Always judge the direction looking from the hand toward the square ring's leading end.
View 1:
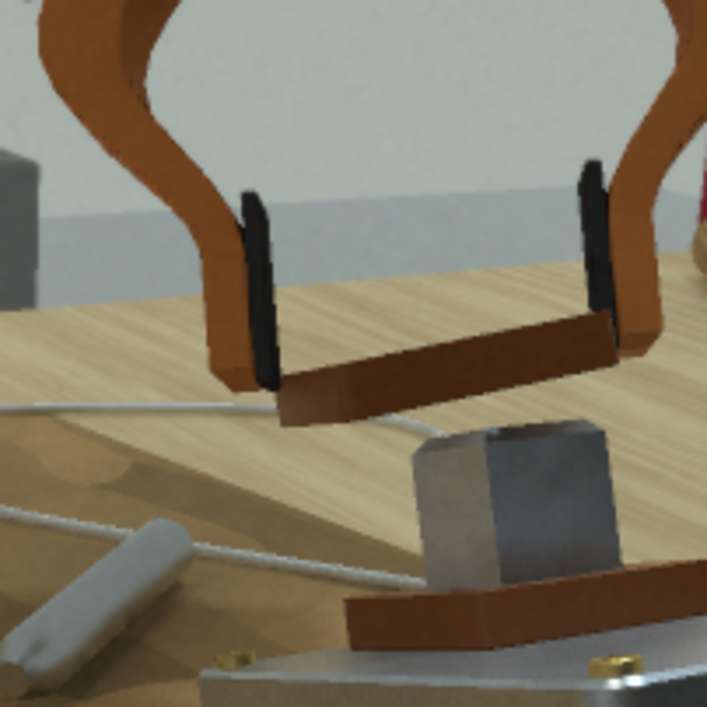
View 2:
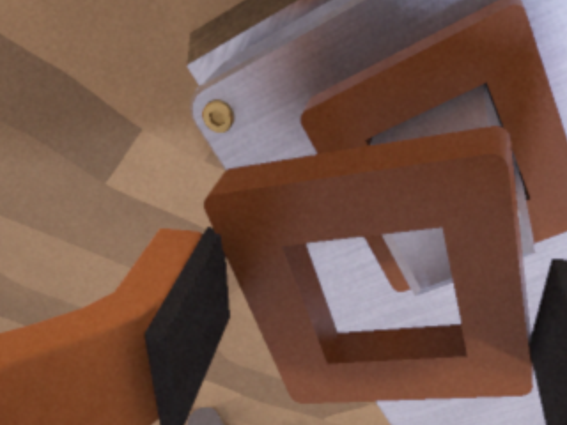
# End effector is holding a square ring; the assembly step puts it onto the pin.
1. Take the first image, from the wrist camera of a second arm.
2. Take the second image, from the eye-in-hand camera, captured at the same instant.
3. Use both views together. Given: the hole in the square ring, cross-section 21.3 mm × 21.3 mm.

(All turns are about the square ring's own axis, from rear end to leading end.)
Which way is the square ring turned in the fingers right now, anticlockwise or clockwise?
anticlockwise
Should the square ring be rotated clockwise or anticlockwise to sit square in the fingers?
clockwise
